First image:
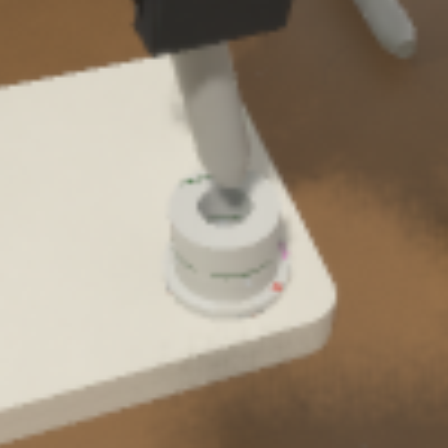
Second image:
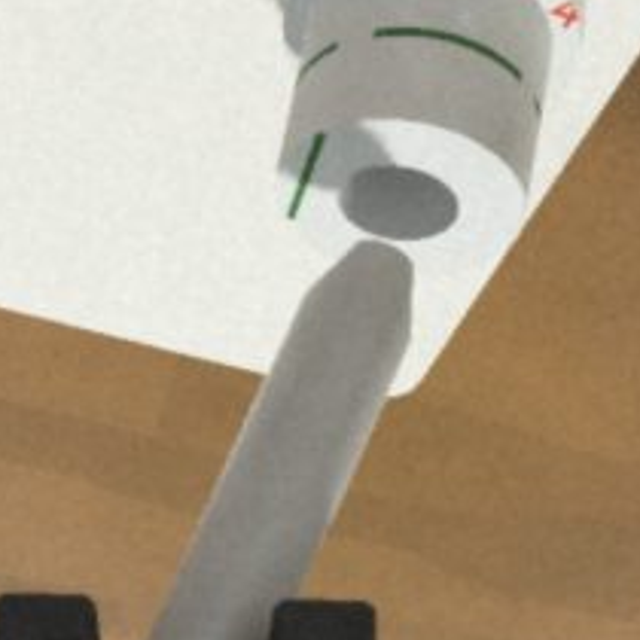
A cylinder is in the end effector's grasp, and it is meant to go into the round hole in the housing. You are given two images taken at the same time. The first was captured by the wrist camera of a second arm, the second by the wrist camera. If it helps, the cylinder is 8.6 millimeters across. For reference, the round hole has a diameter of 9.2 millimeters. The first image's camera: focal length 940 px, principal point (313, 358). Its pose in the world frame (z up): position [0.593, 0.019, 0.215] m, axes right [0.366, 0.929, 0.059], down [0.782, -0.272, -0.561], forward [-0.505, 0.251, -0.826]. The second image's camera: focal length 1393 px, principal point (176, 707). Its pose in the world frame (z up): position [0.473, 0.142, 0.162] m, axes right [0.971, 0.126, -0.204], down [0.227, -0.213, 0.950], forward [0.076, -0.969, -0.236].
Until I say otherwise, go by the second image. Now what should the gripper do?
Tilt the cylinder's rear end 12 degrees right and 5 degrees to the near side, pivoting on its tip. Move the cylinder 1 mm to the far side. Then slide it straight in.
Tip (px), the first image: (230, 178)
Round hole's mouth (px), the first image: (225, 206)
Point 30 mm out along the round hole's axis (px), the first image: (221, 57)
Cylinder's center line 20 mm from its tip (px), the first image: (203, 69)
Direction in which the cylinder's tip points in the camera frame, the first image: [0.13, 0.67, 0.73]
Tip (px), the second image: (383, 258)
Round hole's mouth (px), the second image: (397, 204)
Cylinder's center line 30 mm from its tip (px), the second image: (218, 628)
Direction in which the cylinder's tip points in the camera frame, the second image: [0.41, -0.91, 0.12]
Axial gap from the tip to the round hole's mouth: 5 mm
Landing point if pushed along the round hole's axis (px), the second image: (396, 193)
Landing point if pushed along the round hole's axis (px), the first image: (231, 202)
